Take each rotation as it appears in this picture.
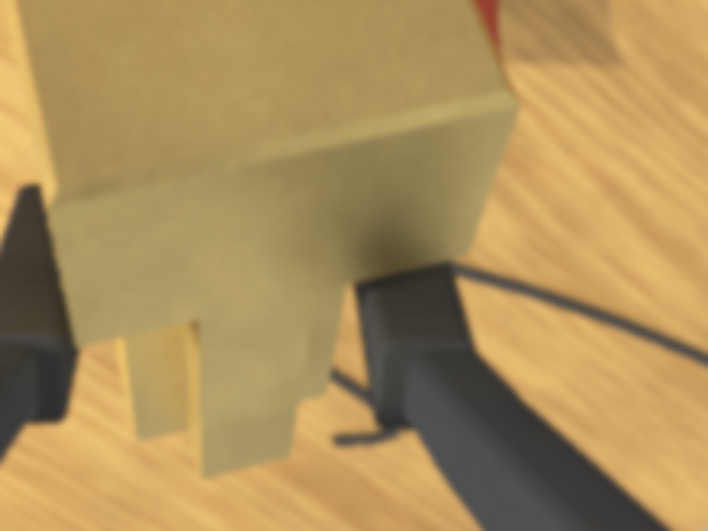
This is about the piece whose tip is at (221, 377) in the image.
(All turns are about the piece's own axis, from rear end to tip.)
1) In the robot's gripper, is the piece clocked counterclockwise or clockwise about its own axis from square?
Counterclockwise
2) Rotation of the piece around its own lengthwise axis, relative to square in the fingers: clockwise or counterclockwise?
Counterclockwise
